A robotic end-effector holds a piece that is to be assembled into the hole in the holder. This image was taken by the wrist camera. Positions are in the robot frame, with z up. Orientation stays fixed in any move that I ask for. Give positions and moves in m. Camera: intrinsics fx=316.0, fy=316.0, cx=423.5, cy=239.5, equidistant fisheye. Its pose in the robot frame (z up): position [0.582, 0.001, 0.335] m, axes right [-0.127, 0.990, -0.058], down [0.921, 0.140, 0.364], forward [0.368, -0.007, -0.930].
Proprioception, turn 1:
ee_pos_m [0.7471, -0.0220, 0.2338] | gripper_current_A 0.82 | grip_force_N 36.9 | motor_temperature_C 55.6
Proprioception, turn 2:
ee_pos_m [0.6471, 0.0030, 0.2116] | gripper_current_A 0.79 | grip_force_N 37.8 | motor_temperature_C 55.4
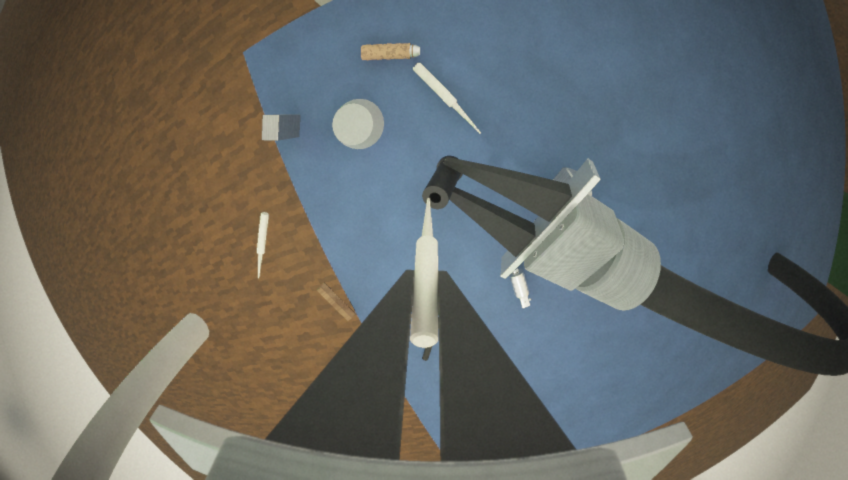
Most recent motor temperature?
55.4 C
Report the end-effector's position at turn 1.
[0.7471, -0.0220, 0.2338]
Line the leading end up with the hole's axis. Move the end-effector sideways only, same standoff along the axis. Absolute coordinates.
[0.6577, 0.0032, 0.2077]
